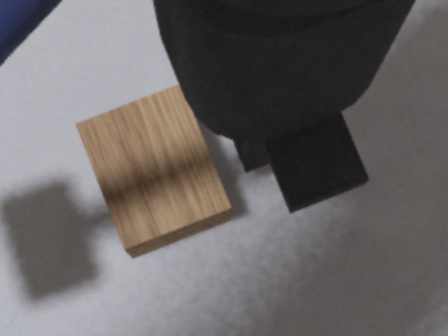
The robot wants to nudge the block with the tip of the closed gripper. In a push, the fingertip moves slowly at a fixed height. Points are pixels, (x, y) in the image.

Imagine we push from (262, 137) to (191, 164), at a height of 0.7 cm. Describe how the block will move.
It slides along with almost no turn.

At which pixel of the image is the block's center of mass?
(156, 174)

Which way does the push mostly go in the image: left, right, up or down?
left
